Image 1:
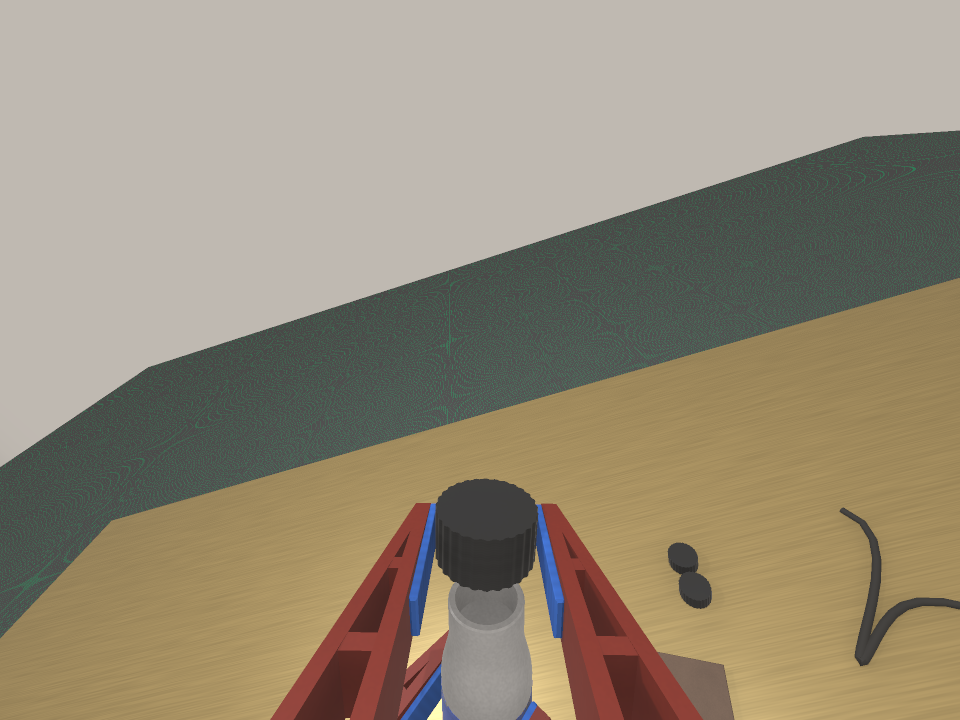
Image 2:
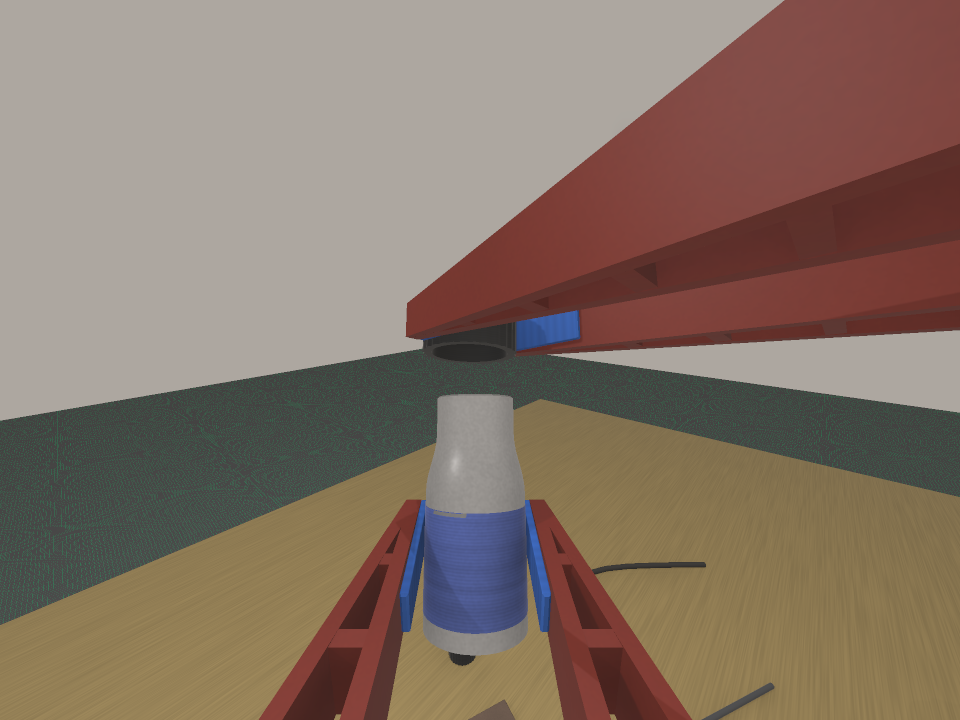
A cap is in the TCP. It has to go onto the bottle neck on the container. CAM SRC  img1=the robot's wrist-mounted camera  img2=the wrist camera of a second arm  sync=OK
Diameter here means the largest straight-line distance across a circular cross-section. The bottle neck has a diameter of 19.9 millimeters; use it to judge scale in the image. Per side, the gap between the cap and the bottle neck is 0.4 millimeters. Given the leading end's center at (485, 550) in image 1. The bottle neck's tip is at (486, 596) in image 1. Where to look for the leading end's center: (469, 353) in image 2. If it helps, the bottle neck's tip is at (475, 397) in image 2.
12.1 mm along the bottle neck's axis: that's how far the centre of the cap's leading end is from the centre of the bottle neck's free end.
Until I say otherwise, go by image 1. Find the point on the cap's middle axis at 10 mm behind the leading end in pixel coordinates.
(486, 516)
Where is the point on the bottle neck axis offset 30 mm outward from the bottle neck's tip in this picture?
(485, 493)
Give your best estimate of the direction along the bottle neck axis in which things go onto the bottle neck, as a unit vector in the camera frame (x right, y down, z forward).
[0.01, 0.97, 0.23]
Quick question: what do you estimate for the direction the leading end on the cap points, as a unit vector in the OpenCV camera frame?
[-0.03, 0.97, 0.22]
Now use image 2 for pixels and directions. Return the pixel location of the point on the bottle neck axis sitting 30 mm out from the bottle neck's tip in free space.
(475, 290)
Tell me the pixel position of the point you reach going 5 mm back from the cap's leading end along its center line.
(469, 336)
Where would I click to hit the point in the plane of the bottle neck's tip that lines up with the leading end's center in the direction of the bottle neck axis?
(469, 397)
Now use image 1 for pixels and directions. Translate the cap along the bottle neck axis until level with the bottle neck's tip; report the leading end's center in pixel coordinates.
(485, 590)
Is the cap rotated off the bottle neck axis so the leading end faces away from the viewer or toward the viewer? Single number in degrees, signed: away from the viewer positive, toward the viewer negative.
0
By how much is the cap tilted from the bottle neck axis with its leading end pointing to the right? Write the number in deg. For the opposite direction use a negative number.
-2
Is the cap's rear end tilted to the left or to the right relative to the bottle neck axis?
Right
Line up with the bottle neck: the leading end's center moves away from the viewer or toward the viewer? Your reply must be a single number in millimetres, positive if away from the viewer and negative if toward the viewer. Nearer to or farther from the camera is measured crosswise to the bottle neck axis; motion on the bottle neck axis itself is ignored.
-2.0
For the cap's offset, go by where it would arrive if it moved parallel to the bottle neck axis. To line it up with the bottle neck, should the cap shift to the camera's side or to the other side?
the camera's side
